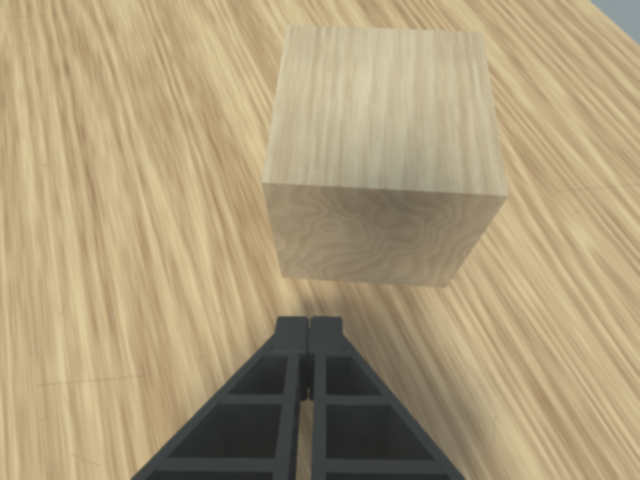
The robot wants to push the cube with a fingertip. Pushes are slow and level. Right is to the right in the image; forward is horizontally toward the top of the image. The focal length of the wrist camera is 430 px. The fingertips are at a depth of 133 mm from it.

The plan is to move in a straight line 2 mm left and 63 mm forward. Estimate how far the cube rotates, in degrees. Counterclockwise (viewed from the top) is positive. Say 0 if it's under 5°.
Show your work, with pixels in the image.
The push goes from (309, 339) to (305, 174).
In the image, it goes mostly up.
The center of mass is at (372, 166). Projected to the push's height, it's at (370, 183).
The push's line passes left of the center of mass.
Pushing up, left of the center of mass, turns it clockwise.
Answer: -33
